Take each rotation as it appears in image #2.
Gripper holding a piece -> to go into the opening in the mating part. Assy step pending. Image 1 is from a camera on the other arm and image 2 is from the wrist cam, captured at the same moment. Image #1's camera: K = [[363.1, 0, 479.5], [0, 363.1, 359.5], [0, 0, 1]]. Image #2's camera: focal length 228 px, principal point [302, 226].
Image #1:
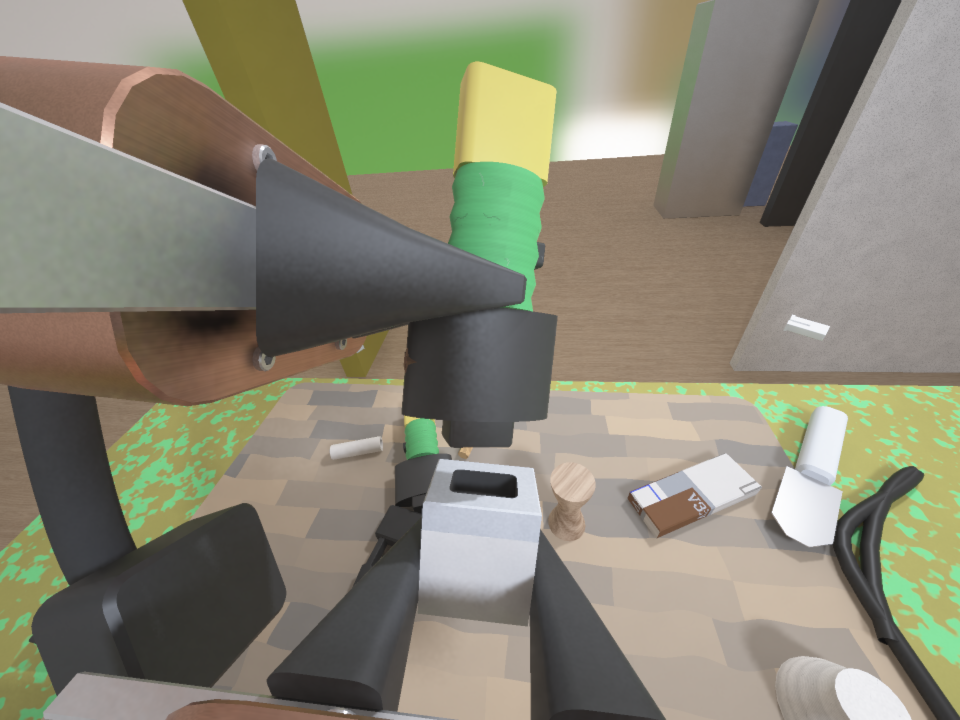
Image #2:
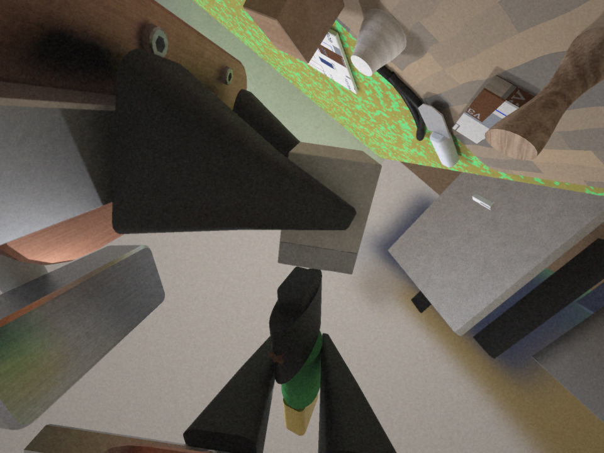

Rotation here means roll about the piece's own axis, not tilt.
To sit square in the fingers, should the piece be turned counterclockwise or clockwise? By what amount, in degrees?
counterclockwise, 20°
